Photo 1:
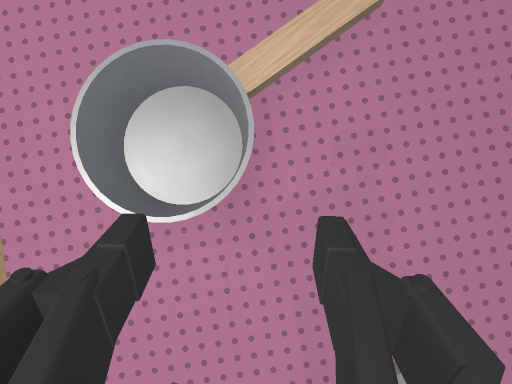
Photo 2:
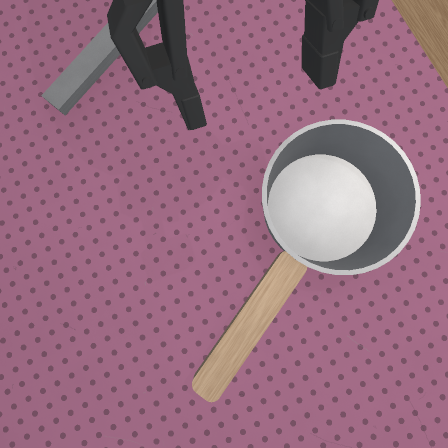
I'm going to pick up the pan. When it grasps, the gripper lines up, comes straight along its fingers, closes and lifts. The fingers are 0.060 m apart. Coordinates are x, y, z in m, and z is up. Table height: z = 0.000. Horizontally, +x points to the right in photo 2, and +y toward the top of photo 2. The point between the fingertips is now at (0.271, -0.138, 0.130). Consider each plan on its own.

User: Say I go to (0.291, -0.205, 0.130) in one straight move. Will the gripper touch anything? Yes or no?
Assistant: No

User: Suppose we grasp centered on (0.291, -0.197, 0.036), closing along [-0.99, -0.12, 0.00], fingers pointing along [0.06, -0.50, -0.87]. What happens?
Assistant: It's held firmly, and lifts cleanly.

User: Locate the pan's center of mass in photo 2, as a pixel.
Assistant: (321, 212)

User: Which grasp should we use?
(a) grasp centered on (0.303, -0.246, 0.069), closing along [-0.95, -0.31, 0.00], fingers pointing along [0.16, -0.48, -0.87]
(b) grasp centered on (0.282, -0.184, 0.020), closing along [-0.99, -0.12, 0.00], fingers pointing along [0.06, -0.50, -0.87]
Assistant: (b)

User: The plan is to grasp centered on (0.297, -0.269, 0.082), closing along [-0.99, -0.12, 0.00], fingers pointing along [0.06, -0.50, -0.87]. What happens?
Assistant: The fingers miss it, and close on air.

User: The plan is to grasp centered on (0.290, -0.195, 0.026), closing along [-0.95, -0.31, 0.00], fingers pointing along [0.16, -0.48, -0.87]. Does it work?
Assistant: Yes
